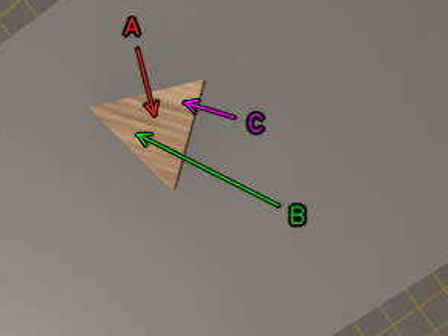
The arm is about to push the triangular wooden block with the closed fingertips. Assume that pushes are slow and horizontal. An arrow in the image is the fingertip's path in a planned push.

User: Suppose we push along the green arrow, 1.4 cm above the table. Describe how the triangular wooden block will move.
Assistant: It slides, and turns clockwise by about 60° (seen from above).
